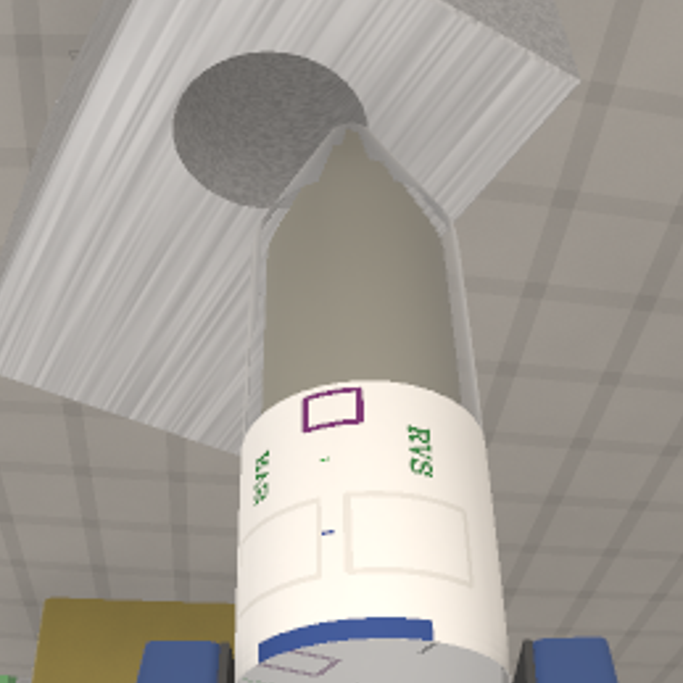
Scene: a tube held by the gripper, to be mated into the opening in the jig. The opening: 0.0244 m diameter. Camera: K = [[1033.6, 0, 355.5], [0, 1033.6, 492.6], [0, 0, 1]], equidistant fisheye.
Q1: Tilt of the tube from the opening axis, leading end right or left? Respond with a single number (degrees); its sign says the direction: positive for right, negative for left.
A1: -1
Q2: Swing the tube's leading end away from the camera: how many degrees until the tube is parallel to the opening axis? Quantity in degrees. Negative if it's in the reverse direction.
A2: 2
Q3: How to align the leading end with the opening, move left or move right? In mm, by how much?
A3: Left, 10 mm
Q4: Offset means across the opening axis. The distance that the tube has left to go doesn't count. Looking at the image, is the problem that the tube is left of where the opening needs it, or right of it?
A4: It's right of it.
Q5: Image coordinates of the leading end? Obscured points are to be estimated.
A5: [350, 141]
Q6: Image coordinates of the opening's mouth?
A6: [270, 134]
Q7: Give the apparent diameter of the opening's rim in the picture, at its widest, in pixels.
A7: 195 px
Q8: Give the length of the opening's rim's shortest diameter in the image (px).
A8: 156 px
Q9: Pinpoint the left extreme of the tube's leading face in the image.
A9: [327, 140]
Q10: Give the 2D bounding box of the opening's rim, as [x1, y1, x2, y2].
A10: [172, 52, 367, 208]
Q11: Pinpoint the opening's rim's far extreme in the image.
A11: [269, 208]
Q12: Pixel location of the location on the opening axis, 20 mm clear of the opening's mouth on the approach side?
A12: [260, 238]
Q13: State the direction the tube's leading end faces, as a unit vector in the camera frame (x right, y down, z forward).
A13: [-0.03, -0.84, 0.54]
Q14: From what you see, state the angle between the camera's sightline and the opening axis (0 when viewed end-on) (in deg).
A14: 35 deg
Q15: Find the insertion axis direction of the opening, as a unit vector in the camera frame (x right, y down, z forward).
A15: [-0.01, -0.82, 0.57]
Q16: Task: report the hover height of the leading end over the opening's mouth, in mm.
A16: 1 mm
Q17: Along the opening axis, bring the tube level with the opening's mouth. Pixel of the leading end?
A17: [350, 135]
